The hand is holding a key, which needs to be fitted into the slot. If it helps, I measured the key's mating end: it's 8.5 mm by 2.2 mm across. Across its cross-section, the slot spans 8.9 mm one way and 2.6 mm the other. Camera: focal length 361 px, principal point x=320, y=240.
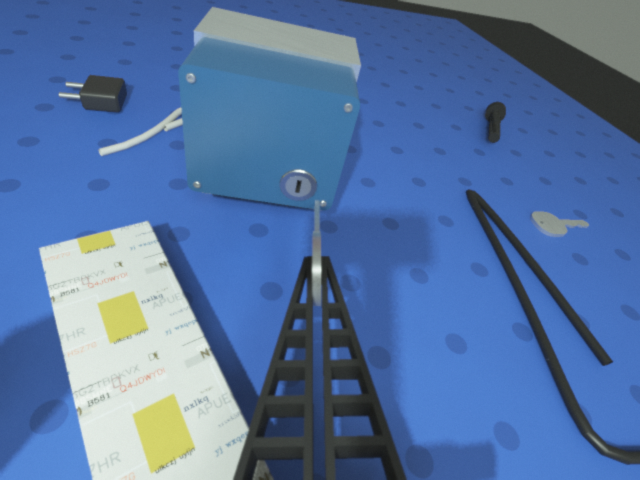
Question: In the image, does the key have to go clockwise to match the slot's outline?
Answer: Yes.
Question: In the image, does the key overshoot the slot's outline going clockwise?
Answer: No.
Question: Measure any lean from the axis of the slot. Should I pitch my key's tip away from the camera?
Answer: No.
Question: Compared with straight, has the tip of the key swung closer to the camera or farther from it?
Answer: farther
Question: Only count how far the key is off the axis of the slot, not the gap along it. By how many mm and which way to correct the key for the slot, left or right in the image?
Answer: 10.3 mm left
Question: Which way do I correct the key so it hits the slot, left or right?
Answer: left
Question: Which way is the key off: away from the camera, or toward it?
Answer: toward
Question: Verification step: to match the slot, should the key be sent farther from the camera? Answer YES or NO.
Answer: YES
